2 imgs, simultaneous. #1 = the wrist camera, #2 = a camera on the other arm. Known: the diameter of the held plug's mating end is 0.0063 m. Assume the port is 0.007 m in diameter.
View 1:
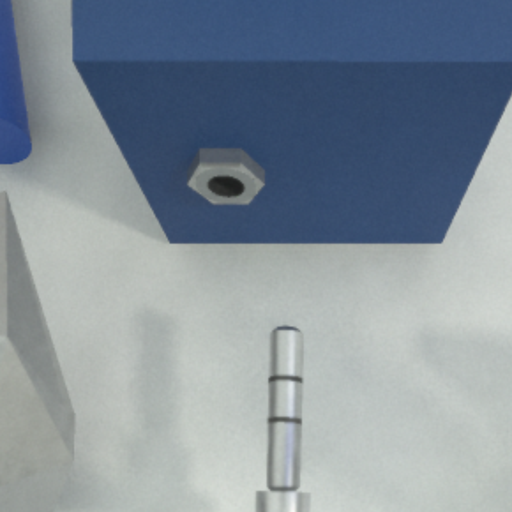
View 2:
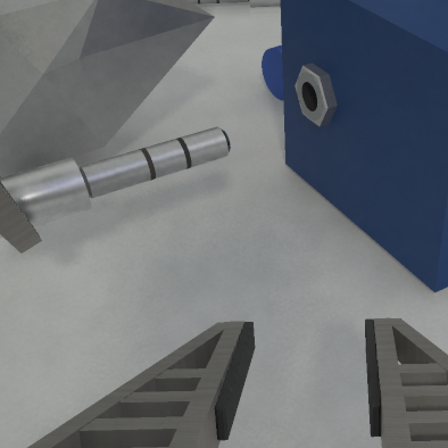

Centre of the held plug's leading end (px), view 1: (287, 329)
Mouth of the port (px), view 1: (226, 186)
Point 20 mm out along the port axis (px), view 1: (226, 292)
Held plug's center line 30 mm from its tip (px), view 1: (283, 491)
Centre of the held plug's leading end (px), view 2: (225, 140)
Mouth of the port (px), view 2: (309, 96)
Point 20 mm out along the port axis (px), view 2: (233, 116)
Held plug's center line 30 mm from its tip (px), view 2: (81, 184)
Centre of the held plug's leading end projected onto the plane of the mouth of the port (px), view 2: (336, 109)
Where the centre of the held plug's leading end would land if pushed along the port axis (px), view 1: (286, 181)

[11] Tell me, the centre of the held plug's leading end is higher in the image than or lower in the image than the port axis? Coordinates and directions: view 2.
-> Lower

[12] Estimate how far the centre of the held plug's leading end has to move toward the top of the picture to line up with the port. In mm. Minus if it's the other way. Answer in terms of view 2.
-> 4.4

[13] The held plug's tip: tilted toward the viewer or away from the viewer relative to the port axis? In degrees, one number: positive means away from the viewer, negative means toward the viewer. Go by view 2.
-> -2.5

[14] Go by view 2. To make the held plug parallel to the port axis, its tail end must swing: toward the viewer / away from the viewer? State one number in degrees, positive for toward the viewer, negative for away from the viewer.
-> 2.5

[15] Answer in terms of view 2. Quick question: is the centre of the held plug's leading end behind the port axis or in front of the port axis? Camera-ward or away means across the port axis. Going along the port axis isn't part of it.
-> In front

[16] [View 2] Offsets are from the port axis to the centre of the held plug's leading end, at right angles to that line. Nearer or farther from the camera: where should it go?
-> farther

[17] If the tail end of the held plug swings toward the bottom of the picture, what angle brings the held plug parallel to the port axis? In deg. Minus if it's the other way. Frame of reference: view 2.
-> -1.1
